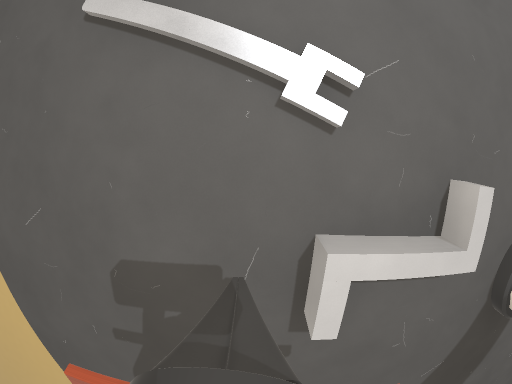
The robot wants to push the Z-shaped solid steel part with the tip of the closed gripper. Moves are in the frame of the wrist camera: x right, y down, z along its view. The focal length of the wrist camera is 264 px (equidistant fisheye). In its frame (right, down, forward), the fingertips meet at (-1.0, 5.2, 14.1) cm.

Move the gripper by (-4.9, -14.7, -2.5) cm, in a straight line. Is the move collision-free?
Yes.
